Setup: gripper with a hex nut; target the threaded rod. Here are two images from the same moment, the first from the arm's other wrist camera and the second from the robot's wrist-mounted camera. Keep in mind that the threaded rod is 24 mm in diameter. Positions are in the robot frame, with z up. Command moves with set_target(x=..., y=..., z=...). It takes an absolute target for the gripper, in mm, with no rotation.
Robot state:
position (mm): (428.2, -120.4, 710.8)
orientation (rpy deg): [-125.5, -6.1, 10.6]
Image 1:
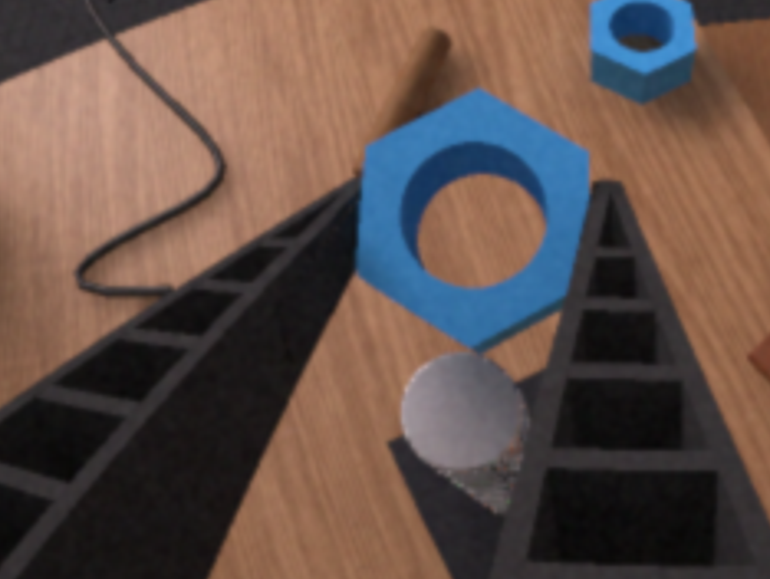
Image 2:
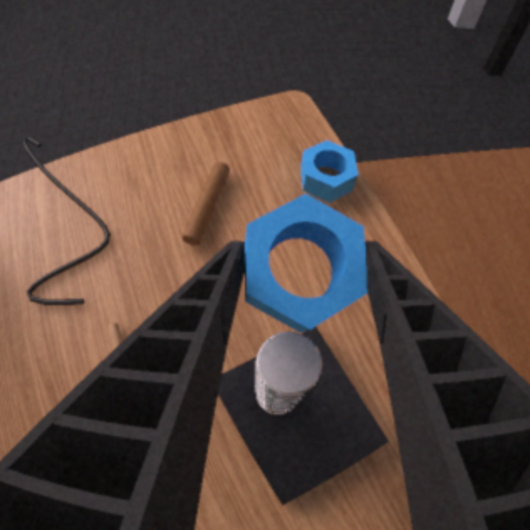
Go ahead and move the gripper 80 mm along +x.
set_target(x=508.2, y=-120.4, z=710.8)
